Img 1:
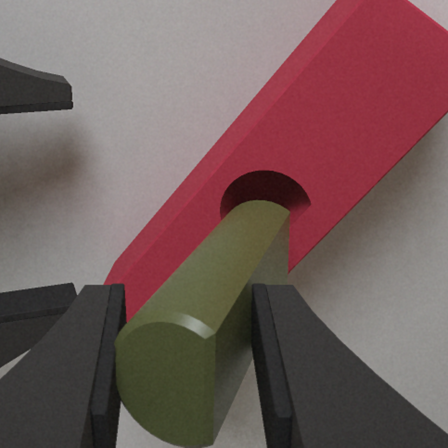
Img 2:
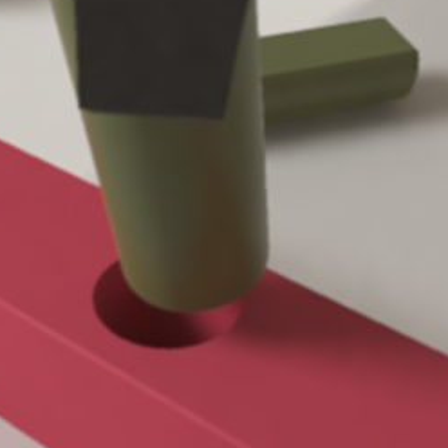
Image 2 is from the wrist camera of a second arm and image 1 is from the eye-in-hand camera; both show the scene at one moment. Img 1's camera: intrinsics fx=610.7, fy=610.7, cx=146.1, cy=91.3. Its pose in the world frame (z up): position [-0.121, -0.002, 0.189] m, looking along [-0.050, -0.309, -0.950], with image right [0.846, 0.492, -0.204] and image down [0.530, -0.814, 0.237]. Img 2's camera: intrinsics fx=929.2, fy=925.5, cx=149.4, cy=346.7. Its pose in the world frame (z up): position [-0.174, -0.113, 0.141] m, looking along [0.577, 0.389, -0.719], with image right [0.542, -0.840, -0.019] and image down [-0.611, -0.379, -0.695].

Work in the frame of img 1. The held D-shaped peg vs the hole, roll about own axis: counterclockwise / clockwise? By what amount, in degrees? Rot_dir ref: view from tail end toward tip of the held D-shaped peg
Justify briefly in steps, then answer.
Across its tip, its midline runs from [234, 237] to [294, 246]
Matched to the hole, that would run from [241, 221] to [287, 263]
So it's rolled about 38° counterclockwise
=> Counterclockwise, 38 degrees

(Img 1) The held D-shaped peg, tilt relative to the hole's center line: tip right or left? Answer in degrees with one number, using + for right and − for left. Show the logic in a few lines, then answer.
Tip at [264, 242]
50 mm back along its center line: [196, 345]
If it were straight, that would be at [257, 389]
The difference has a component of 62.4 px left
At about 6.29 px/mm, that's 62.4 / 6.29 = 9.9 mm
Its tail end leans asin(9.9 / 50) = 11° that way, so its tip points right
=> 11

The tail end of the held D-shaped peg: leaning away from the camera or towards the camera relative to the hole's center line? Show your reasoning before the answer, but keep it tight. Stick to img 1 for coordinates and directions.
Tip at [264, 242]
50 mm back along its center line: [196, 345]
If it were straight, that would be at [257, 389]
The difference has a component of 30.2 px towards the camera
At about 5.35 px/mm, that's 30.2 / 5.35 = 5.6 mm
Its tail end leans asin(5.6 / 50) = 6° that way, so its tip points away from the camera
=> Towards

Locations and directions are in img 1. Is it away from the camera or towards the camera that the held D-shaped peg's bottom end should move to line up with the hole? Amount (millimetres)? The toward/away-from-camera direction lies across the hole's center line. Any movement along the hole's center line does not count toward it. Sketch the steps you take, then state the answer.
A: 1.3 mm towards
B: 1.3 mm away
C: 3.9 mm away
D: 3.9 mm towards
Img 1: tip at [264, 242], hole at [265, 213]
Img 2: tip at [195, 256], hole at [167, 295]
Let g be the gap along the axis, d the offset away from img 1's camera, and s the offset to the right in img 1
s ≈ -0.1 mm
In img 1 it looks 6.8 mm out along the axis: 0.42 g + 0.91 d = 6.8
In img 2 it looks 5.5 mm out along the axis: 0.73 g - 0.02 d + 0.68 s = 5.5
Solving: g = 7.7 mm, d = 3.9 mm
=> D
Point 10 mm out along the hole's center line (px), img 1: [264, 231]
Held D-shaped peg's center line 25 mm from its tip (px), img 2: [175, 129]
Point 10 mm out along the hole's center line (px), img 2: [167, 243]
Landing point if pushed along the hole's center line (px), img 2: [194, 295]
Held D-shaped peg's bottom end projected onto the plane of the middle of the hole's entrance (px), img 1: [264, 227]

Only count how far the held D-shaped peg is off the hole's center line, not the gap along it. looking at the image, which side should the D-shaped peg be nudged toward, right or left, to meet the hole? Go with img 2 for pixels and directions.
left

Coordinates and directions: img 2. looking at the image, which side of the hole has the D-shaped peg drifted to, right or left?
right
